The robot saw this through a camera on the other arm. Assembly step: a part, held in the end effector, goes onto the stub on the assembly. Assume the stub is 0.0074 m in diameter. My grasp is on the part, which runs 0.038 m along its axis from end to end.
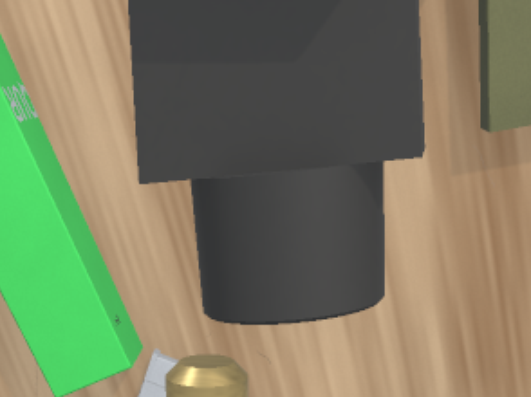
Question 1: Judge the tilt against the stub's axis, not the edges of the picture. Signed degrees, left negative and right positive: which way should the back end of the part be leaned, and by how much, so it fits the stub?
+5°
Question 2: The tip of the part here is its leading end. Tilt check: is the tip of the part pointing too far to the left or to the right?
right
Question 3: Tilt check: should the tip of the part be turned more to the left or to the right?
left
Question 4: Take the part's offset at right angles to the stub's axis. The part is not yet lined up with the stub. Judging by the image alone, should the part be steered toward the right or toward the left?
Toward the left
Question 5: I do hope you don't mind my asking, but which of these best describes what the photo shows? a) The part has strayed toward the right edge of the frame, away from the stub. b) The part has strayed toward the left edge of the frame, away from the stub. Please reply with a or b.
a
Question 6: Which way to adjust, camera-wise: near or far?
Far.
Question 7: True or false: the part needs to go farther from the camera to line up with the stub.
True
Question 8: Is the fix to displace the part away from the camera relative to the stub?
Yes
